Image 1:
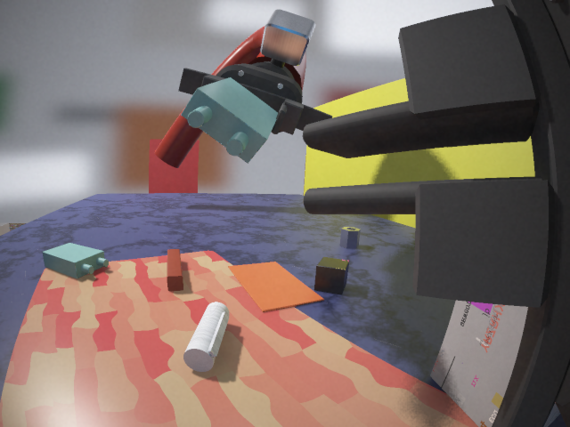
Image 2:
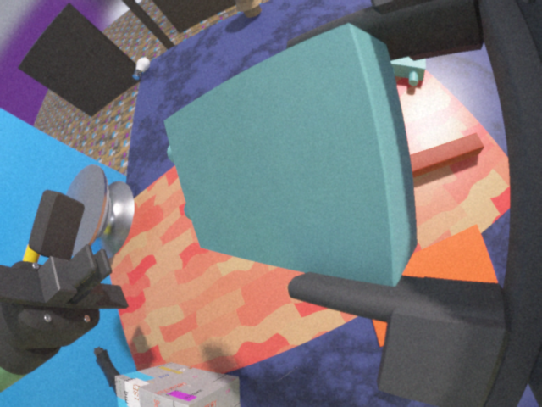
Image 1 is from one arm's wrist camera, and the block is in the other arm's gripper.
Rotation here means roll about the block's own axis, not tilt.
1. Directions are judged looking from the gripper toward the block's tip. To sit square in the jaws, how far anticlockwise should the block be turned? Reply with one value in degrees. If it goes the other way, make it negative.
-19

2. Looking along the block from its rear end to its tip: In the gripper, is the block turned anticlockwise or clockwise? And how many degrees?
19° anticlockwise

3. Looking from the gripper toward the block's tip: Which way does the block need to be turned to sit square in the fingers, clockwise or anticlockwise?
Clockwise

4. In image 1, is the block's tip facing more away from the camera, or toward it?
Toward

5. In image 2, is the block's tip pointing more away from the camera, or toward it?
Away
